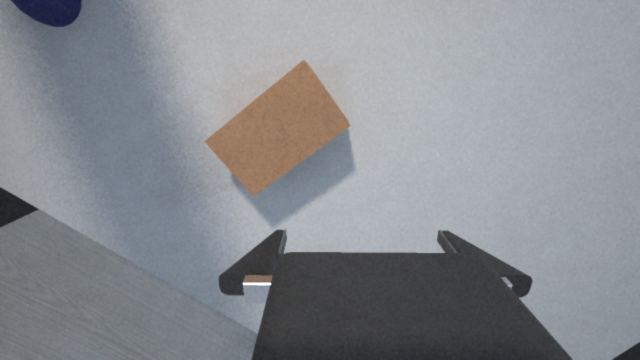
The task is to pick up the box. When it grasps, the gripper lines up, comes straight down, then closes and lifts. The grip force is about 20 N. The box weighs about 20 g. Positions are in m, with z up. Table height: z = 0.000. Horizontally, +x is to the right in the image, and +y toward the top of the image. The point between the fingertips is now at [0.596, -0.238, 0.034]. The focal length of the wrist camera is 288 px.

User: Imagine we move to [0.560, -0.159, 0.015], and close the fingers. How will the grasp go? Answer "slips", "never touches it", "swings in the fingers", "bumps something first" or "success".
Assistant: slips
